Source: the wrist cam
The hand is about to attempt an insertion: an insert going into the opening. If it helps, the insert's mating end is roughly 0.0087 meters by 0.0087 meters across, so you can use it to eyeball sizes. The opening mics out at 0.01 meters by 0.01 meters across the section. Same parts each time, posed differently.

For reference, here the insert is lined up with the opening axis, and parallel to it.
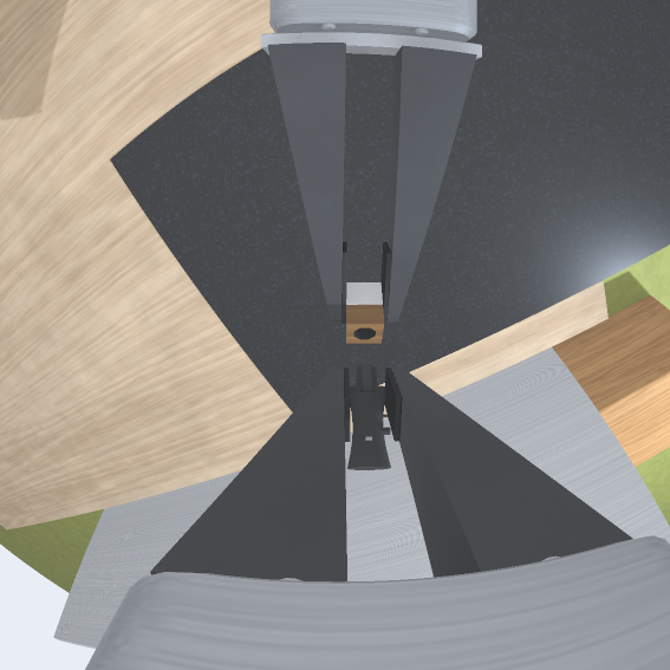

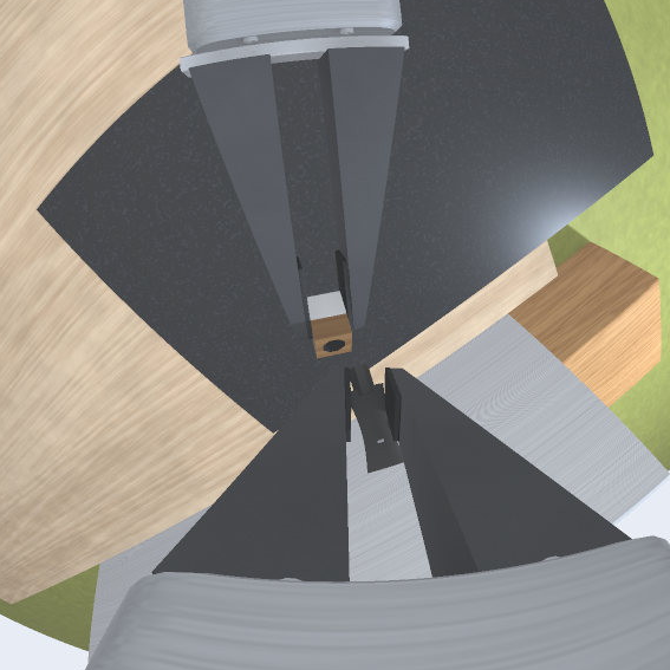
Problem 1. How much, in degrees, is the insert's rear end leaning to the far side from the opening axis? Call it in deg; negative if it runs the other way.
12

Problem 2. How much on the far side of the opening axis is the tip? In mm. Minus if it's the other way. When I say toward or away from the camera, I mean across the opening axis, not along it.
-2

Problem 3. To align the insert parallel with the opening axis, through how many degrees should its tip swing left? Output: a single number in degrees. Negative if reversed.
-1

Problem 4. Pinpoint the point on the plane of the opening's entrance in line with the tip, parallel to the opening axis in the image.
(349, 339)

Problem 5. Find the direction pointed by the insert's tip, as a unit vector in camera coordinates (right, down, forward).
[-0.27, -0.90, 0.33]
